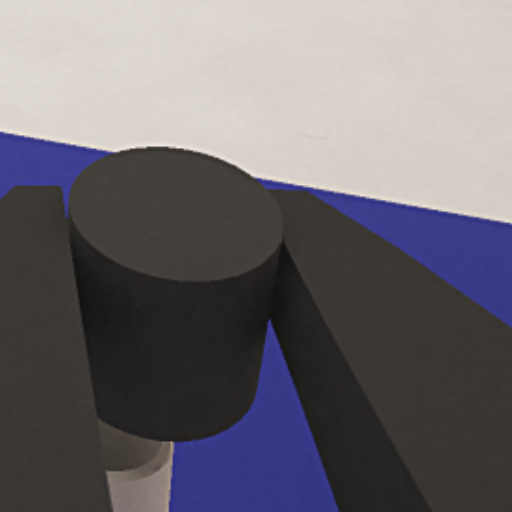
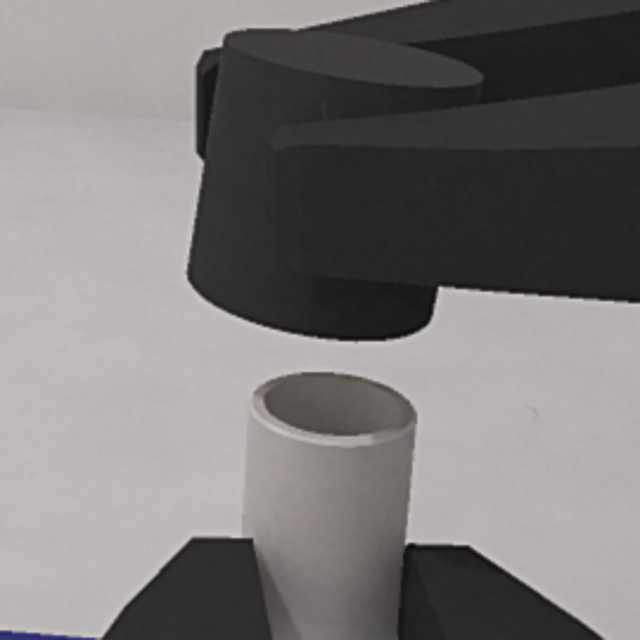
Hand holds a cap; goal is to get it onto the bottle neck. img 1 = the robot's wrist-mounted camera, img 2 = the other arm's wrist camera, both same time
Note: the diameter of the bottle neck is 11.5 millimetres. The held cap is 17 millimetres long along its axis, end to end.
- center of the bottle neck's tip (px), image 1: (108, 431)
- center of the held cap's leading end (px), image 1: (156, 365)
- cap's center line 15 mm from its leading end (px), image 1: (171, 230)
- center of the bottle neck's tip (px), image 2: (332, 405)
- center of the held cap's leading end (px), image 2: (307, 295)
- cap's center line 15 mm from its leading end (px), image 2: (345, 88)
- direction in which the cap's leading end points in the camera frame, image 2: [-0.12, 0.95, 0.30]
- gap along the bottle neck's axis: 6.6 mm
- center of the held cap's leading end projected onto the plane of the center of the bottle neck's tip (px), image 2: (301, 381)
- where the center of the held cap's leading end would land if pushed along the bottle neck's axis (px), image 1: (152, 425)
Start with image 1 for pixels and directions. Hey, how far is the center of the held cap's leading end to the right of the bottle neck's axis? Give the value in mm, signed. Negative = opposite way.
3.9
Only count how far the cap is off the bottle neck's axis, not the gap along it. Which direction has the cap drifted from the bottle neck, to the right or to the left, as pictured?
It has drifted to the right.
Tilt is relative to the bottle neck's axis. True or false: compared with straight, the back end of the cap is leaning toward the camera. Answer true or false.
true
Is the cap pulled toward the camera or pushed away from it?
pushed
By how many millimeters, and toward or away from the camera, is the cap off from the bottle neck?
1.6 mm away from the camera.
